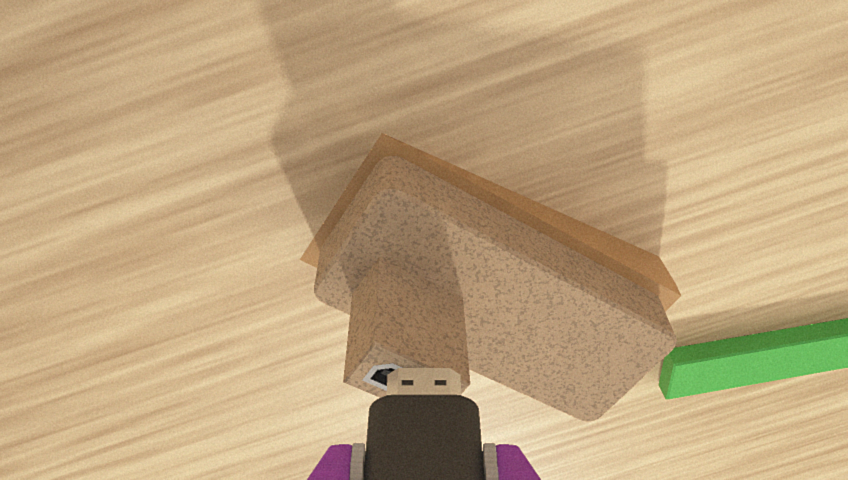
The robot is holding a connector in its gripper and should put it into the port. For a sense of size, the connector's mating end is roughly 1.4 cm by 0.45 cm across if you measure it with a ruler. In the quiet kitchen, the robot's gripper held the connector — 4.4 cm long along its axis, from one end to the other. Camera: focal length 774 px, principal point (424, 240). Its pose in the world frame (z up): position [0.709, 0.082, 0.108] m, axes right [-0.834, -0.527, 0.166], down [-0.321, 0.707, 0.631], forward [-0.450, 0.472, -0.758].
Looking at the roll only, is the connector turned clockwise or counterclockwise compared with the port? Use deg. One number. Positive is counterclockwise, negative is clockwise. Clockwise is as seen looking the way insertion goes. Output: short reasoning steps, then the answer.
Across its tip, its midline runs from (387, 375) to (460, 375)
Matched to the port, that would run from (392, 361) to (454, 389)
So it's rolled about 32° counterclockwise
Final answer: 32

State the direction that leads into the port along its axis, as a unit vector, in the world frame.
[-0.18, 0.00, -0.98]

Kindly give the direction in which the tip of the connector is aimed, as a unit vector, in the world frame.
[-0.20, 0.00, -0.98]

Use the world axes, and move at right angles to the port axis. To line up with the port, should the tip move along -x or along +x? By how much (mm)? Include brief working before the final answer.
Move right ≈ -3.4 mm, along [-0.84, -0.52, 0.15]
Move farther from the camera ≈ 5.1 mm, along [-0.52, 0.85, 0.09]
x: -3.4 × -0.84 + 5.1 × -0.52 = 0.2 mm
Final answer: +x, 0.2 mm

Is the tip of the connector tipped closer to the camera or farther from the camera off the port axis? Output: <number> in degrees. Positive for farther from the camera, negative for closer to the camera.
0

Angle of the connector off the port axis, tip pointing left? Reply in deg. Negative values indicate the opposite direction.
-1

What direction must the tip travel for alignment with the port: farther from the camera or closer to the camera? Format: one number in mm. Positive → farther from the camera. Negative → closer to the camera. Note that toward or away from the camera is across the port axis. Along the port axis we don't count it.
5.1

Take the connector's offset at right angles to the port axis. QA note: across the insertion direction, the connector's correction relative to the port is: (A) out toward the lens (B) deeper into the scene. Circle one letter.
B

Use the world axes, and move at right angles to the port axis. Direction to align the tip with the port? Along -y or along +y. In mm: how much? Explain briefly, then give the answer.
Move right ≈ -3.4 mm, along [-0.84, -0.52, 0.15]
Move farther from the camera ≈ 5.1 mm, along [-0.52, 0.85, 0.09]
y: -3.4 × -0.52 + 5.1 × 0.85 = 6.1 mm
Final answer: +y, 6.1 mm
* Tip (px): (423, 375)
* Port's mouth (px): (406, 384)
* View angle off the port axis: 45°
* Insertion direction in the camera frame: [-0.01, -0.56, 0.83]
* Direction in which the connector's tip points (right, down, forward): [0.00, -0.56, 0.83]
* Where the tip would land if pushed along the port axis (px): (423, 365)
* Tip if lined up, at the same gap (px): (406, 394)
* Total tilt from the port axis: 1°
